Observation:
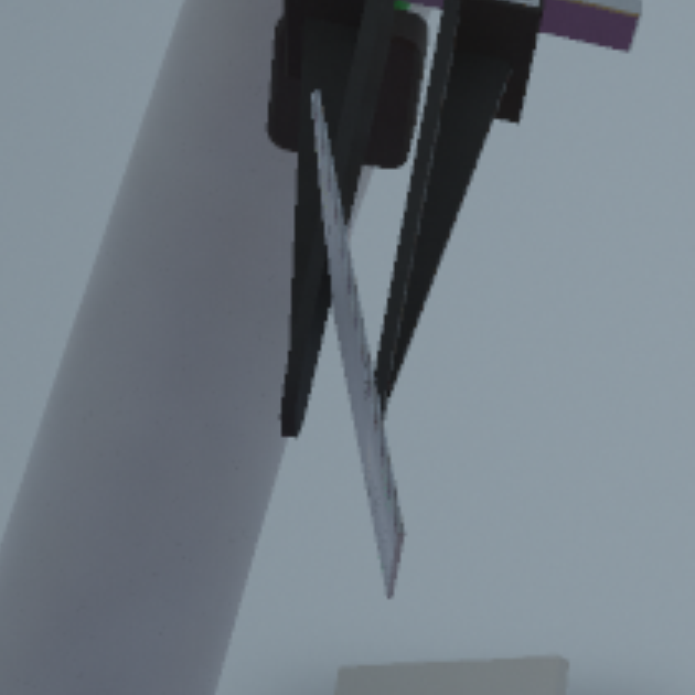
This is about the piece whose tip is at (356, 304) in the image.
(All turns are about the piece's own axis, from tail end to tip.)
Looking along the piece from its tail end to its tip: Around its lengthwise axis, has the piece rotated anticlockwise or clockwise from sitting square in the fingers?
clockwise
